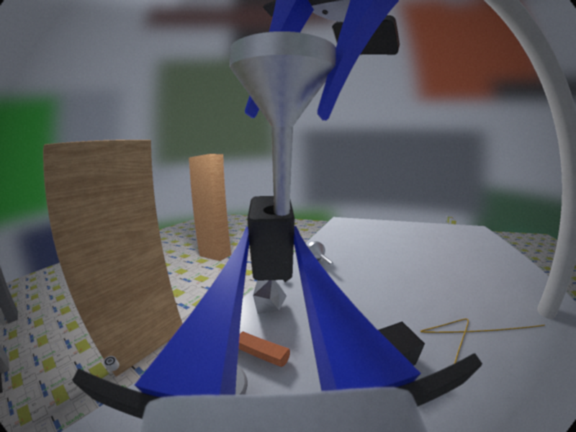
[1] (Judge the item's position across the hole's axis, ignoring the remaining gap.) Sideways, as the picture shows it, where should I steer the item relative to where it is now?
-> Further left
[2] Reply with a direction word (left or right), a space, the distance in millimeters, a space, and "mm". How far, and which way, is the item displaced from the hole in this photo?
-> right 4.3 mm
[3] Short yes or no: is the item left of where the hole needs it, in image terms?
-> No
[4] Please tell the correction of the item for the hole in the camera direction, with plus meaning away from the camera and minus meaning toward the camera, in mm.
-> +9.0 mm
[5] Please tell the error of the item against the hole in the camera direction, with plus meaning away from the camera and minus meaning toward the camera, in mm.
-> -9.0 mm
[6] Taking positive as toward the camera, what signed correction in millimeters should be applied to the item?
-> -9.0 mm
